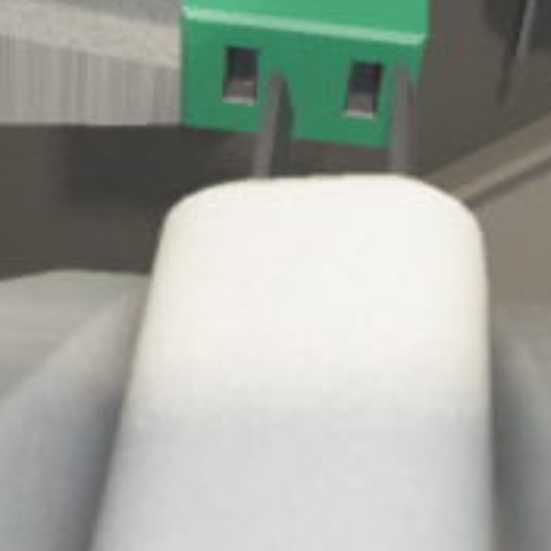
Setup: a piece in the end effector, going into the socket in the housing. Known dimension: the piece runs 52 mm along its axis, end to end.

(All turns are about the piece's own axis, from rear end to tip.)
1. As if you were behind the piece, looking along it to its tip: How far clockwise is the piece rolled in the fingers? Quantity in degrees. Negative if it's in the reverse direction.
-10
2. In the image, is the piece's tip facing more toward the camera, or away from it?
Away
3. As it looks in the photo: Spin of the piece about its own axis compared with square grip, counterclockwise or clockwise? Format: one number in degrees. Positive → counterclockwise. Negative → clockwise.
10
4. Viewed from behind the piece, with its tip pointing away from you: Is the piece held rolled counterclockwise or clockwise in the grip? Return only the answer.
Counterclockwise
